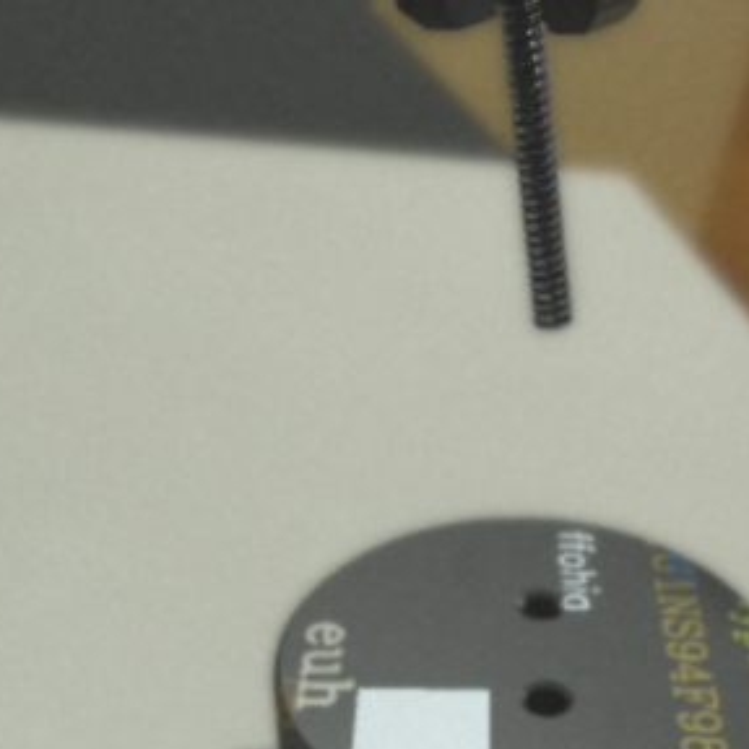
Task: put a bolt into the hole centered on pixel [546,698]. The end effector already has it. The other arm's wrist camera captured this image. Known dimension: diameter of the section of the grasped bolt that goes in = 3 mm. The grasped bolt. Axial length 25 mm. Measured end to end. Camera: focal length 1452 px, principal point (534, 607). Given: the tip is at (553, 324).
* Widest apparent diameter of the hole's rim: 45 px
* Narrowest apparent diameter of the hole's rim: 30 px
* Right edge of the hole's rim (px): (569, 700)
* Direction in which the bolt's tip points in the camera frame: [0.11, 0.85, 0.52]
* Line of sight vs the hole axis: 49 deg
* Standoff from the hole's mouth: 26.5 mm
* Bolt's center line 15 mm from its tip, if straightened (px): (569, 95)
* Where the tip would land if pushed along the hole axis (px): (532, 638)
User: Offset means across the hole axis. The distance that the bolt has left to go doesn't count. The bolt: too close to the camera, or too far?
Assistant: Too far
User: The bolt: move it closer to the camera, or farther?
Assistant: Closer
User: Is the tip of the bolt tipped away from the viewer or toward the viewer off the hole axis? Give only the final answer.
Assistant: Toward
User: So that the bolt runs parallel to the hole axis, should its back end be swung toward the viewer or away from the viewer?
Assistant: Toward
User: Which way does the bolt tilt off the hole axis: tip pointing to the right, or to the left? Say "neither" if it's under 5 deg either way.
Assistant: Right
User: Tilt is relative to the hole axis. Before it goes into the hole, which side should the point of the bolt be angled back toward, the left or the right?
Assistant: It should be angled back toward the left.
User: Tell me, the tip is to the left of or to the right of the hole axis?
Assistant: Left
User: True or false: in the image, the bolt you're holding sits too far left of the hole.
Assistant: True
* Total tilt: 11 deg
